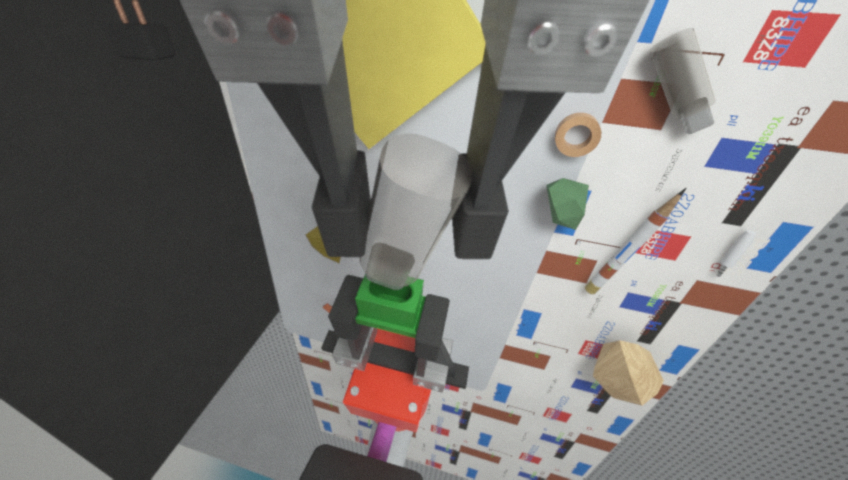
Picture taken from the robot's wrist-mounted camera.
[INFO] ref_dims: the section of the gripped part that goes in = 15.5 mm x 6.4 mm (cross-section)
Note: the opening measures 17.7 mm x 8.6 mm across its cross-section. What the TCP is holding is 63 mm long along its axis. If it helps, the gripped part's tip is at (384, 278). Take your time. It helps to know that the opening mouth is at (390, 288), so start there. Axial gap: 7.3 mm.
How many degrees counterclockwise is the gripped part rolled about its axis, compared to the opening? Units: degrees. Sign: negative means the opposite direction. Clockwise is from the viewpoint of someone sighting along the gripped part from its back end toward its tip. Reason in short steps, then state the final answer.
Across its tip, its midline runs from (366, 271) to (402, 284)
Matched to the opening, that would run from (366, 272) to (402, 284)
So it's rolled about 1° clockwise
Answer: -1
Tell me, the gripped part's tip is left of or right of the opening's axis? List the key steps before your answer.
Tip at (384, 278), opening at (390, 288)
Gap along the axis ≈ 7.3 mm
Pushed straight in, it lands at (385, 287)
Its miss has a component of 4.7 px left
Scale that way ≈ 2.52 px/mm
Offset = 4.7 / 2.52 = 1.9 mm
Answer: Left
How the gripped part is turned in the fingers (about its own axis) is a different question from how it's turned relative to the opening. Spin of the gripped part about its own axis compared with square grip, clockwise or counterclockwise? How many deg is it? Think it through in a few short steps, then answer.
Across its tip, its midline runs from (366, 271) to (402, 284)
Square in the fingers, that would run from (365, 276) to (403, 280)
So it's rolled about 15° clockwise
Answer: Clockwise, 15°
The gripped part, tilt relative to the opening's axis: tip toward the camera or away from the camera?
Away
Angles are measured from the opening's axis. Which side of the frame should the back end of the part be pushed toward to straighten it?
Left
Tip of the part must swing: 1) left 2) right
2
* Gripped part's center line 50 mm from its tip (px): (414, 198)
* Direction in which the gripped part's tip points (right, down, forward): [-0.24, 0.55, 0.80]
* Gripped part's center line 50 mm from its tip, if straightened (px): (375, 186)
